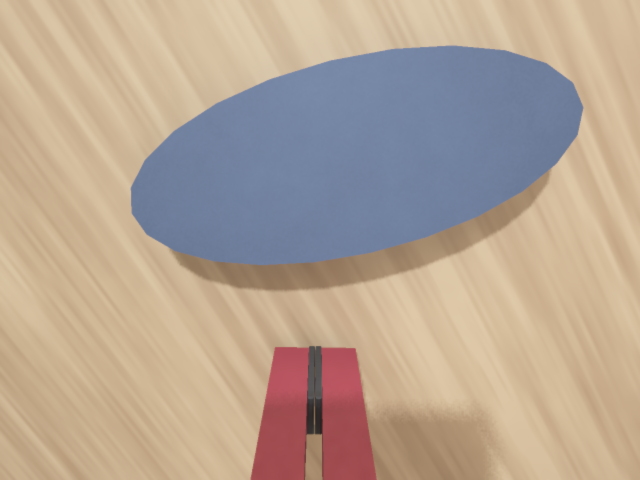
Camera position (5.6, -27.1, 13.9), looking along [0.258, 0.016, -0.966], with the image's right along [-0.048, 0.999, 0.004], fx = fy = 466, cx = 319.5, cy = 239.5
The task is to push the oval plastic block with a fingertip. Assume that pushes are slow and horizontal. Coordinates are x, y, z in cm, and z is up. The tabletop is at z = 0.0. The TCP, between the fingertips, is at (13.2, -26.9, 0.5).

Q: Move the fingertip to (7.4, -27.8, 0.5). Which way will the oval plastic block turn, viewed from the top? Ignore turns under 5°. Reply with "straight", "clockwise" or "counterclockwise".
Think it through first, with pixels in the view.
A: The push goes from (315, 361) to (293, 177).
In the view, it goes mostly up.
The center of mass is at (348, 158).
The push's line passes left of the center of mass.
Pushing up, left of the center of mass, turns it clockwise.
Answer: clockwise

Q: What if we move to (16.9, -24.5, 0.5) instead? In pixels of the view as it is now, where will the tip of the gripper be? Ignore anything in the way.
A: (380, 463)
